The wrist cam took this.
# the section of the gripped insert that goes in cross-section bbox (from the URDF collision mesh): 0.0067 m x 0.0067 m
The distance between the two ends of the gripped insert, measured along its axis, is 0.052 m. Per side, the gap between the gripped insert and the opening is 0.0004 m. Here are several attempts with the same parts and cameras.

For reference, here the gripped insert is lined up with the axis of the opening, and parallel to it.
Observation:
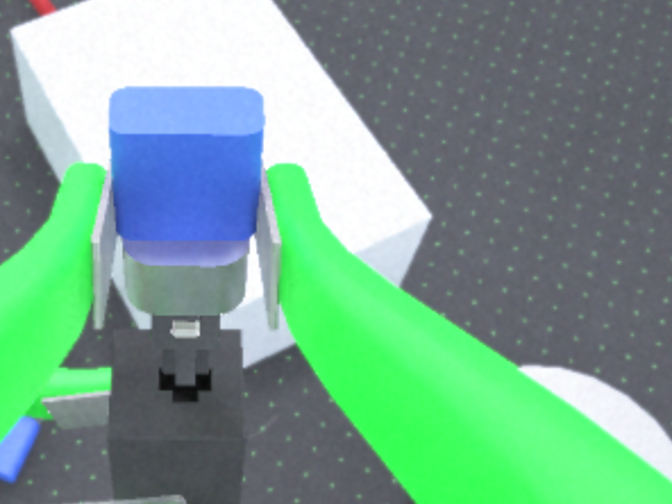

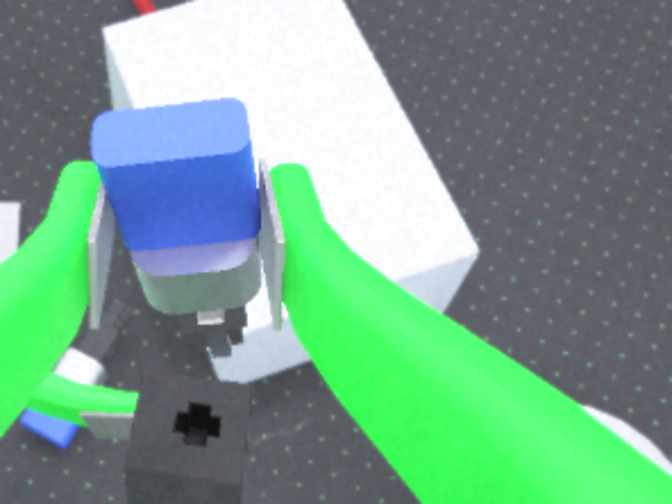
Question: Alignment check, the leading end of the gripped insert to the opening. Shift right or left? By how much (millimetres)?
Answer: 3.5 mm left
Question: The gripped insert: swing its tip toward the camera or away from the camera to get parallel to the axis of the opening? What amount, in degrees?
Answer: 5° toward
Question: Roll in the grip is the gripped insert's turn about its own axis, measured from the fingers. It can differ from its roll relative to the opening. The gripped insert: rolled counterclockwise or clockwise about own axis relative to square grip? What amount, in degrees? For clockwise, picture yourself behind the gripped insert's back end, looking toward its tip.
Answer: 3° counterclockwise
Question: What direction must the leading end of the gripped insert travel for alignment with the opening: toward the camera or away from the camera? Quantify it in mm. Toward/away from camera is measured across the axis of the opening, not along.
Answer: 0.3 mm toward
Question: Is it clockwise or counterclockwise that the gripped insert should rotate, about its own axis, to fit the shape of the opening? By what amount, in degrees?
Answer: 10° clockwise
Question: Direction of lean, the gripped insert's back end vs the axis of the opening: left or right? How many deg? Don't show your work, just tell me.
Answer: 7° left
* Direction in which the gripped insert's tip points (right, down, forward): [0.15, 0.55, 0.82]
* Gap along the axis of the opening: 28.9 mm

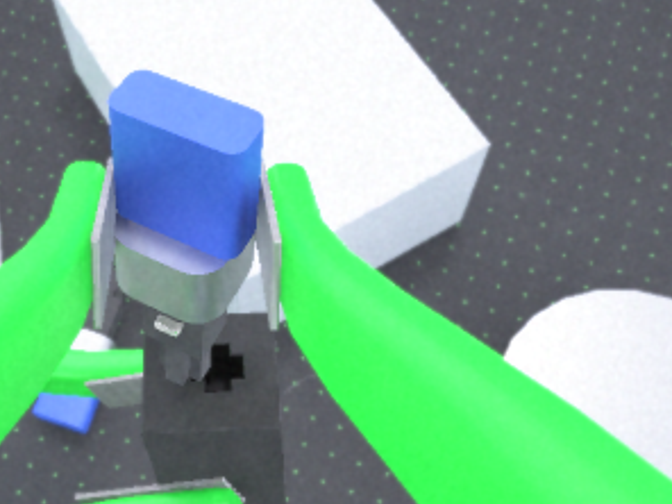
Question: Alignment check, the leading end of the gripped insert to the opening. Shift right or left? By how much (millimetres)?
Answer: 4.6 mm right
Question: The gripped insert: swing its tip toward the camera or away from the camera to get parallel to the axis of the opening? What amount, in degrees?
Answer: 4° away
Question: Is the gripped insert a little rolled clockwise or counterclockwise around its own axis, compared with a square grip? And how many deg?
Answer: 29° clockwise
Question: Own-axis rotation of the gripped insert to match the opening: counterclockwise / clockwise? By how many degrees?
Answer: 29° counterclockwise
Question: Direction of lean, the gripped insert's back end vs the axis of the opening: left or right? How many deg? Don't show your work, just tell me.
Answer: 7° right
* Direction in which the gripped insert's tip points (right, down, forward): [0.01, 0.66, 0.75]
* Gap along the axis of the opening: 2.0 mm

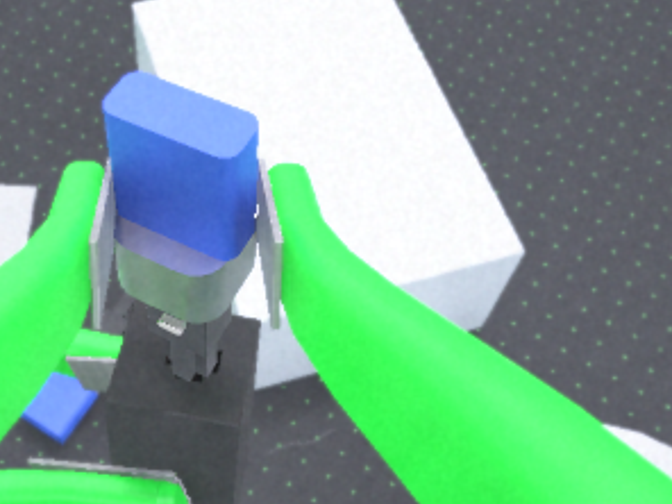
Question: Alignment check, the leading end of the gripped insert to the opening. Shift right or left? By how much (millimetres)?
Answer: 0.2 mm right
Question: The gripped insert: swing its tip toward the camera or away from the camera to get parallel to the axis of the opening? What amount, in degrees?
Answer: 1° toward
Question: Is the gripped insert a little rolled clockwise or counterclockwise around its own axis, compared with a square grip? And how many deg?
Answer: 30° clockwise
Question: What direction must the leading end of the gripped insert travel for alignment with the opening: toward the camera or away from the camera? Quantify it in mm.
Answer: 1.4 mm away
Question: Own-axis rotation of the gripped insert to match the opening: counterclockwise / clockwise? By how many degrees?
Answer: 18° counterclockwise
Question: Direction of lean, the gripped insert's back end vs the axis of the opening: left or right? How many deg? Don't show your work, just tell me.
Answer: 2° left
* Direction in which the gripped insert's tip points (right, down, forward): [0.04, 0.65, 0.76]
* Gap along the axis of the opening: 1.0 mm

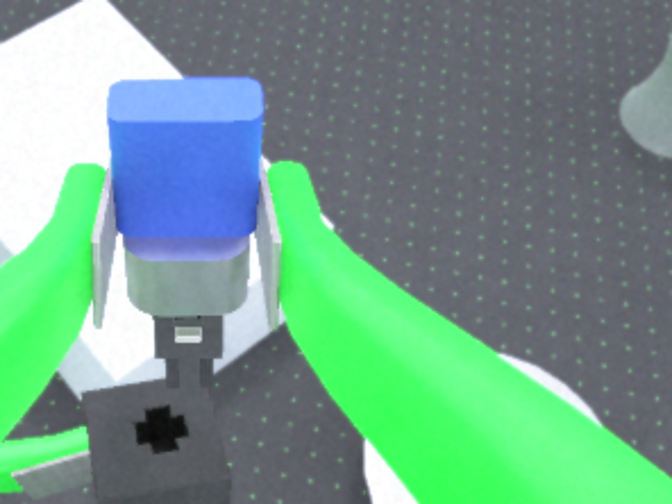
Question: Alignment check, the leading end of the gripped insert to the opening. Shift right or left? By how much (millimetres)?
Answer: 4.4 mm left
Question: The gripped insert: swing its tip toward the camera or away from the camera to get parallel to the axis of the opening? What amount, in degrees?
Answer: 3° away
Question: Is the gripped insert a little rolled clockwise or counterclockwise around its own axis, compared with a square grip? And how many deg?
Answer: 0°
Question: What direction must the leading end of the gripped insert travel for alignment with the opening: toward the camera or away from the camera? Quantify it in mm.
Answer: 1.2 mm toward
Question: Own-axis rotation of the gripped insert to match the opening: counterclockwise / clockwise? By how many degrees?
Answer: 11° counterclockwise
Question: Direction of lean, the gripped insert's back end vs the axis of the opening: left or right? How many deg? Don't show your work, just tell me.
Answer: 1° left
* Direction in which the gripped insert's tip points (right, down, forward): [0.02, 0.72, 0.69]
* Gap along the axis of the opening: 11.4 mm

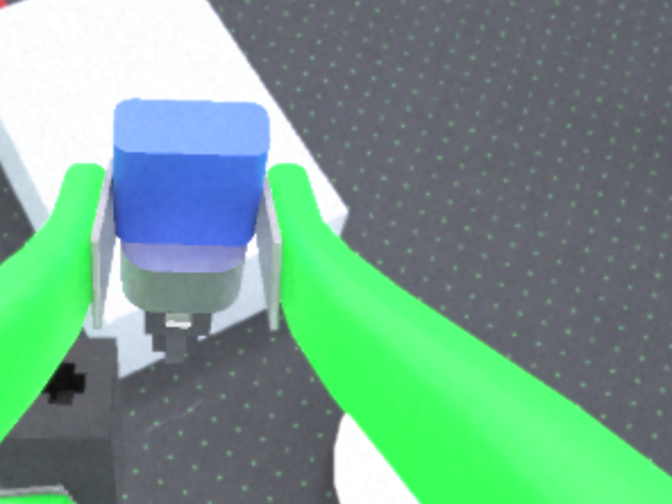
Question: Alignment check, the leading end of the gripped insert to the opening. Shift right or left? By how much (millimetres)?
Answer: 18.1 mm left
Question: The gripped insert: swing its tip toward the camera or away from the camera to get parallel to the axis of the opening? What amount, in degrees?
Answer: 5° toward
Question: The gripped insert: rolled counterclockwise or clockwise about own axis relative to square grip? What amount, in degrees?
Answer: 0°
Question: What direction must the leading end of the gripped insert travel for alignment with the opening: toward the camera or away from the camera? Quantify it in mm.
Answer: 5.8 mm away
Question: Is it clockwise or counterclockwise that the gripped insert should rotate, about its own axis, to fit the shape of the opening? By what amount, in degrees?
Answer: 0°
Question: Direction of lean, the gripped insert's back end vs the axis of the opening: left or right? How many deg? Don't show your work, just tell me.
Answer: 1° right
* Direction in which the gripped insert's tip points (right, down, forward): [-0.03, 0.57, 0.82]
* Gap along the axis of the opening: 18.9 mm

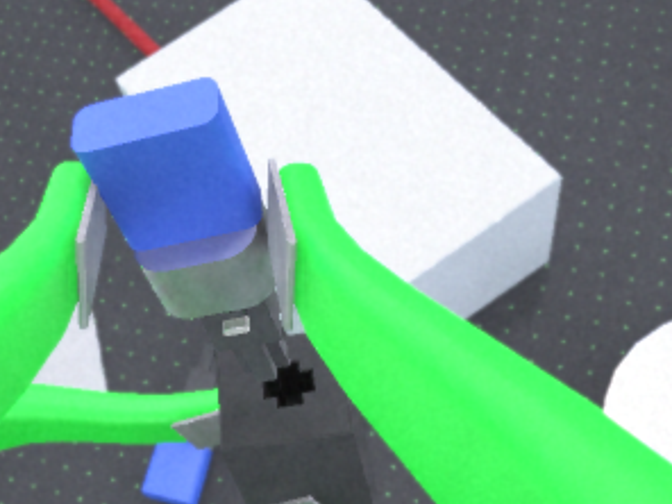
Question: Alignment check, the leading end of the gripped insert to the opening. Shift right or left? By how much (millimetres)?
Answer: 2.0 mm right
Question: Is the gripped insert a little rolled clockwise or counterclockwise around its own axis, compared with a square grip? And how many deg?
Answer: 0°
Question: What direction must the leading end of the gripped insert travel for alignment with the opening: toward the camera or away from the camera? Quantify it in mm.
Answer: 2.5 mm away
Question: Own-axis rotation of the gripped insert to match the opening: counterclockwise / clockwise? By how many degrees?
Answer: 2° counterclockwise
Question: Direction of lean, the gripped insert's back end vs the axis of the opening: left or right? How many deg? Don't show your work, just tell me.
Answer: 4° left
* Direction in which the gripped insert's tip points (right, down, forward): [0.33, 0.64, 0.70]
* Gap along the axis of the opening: 11.2 mm

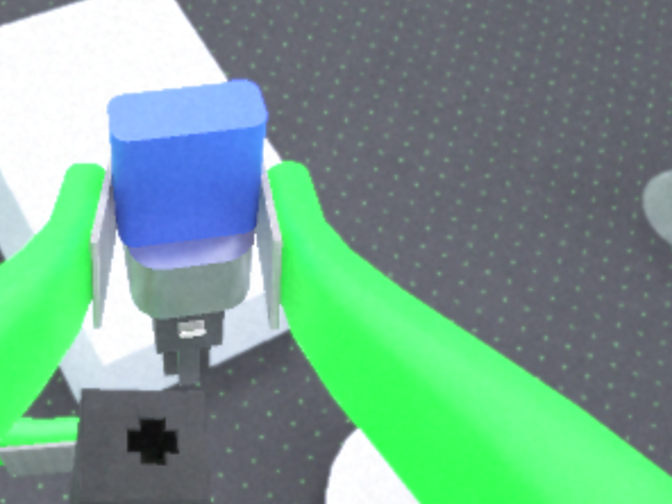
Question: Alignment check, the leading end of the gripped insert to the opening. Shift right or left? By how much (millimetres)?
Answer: 2.3 mm left
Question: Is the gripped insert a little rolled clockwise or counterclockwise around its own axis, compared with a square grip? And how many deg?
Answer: 10° counterclockwise
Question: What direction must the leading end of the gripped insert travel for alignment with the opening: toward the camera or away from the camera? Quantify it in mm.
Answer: 4.7 mm toward
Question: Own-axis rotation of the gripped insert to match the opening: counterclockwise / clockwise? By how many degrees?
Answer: 7° clockwise
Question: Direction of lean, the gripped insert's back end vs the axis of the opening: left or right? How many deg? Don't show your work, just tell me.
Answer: 7° left
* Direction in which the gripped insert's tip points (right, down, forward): [0.01, 0.66, 0.75]
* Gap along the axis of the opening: 15.6 mm
